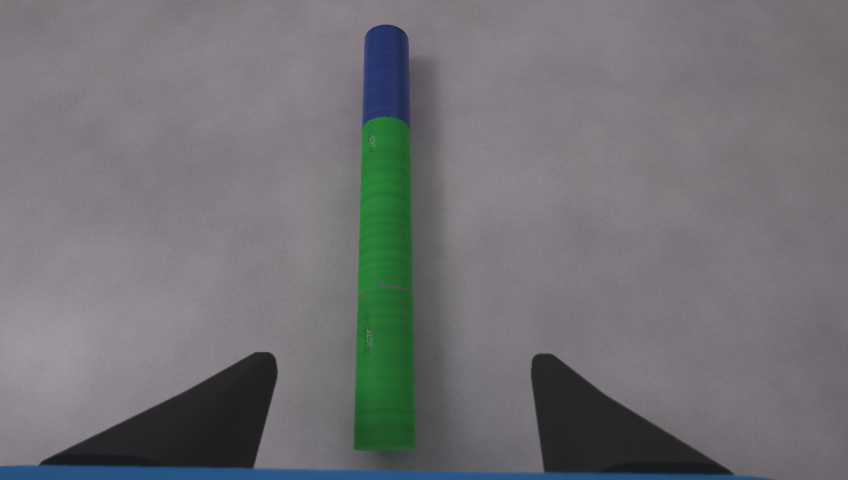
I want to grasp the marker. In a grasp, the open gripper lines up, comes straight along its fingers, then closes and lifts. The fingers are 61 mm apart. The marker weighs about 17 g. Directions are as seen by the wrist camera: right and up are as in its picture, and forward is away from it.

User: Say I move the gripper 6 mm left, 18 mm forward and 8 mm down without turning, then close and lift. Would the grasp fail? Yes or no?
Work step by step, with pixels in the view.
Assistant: Open fingertips: (271, 379) and (494, 381)
Their height above the table: 9 mm
Way in: clear.
The fingers overlap it by 16 mm from their tips.
Width at the pads: 15 mm
Once gripped, the pads press on it head-on.
Weight: about 17 g
Center of mass: (385, 209)
The pads can hold that.
Answer: No
